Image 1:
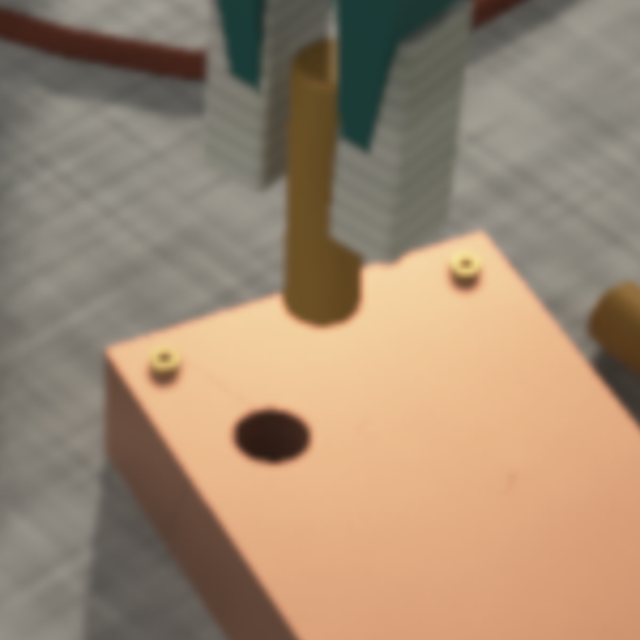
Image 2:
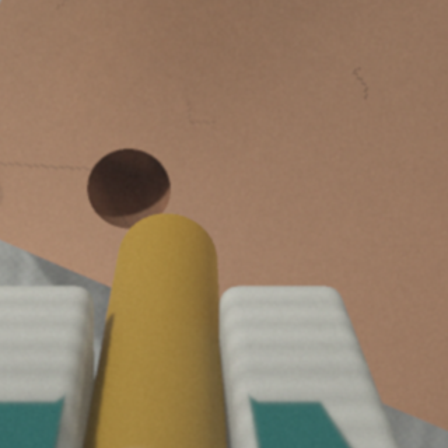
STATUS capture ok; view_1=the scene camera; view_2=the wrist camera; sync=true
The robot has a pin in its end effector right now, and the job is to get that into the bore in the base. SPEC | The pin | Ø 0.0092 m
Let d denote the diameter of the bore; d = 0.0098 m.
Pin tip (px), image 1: (321, 305)
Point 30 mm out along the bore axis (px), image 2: (113, 317)
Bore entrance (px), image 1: (271, 436)
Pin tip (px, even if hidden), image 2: (167, 258)
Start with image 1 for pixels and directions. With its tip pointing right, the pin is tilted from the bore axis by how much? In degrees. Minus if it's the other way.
+1
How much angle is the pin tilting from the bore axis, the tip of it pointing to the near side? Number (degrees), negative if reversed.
+1
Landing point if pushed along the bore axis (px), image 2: (168, 171)
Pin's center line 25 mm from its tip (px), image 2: (157, 417)
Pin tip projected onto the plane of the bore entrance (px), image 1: (312, 444)
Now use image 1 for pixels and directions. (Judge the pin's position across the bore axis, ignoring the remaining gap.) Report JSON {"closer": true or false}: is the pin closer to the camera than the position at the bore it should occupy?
{"closer": true}
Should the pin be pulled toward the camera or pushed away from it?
pushed
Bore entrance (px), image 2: (128, 188)
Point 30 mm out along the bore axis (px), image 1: (282, 250)
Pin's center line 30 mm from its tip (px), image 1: (331, 101)
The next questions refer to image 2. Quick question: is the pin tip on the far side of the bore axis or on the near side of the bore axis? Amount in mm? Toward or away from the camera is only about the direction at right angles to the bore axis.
Near side, 2.4 mm
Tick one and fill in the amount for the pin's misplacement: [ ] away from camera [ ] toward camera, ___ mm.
Toward camera, 2.4 mm
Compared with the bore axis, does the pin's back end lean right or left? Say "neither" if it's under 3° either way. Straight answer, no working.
neither
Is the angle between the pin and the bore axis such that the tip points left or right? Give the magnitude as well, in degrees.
Right, 1°
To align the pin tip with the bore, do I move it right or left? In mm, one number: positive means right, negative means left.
-4.5
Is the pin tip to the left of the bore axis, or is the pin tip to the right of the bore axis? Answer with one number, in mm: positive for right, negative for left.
+4.5
